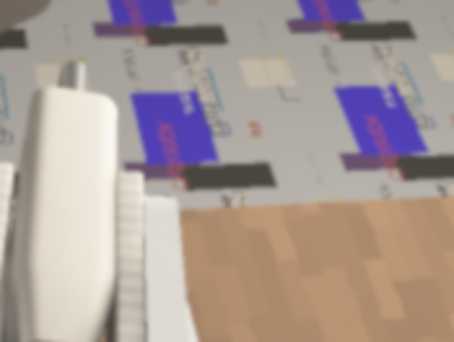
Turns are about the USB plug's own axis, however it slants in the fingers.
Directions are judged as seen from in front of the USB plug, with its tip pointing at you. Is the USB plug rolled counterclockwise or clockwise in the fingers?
counterclockwise
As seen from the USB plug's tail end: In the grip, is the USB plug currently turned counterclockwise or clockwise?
clockwise
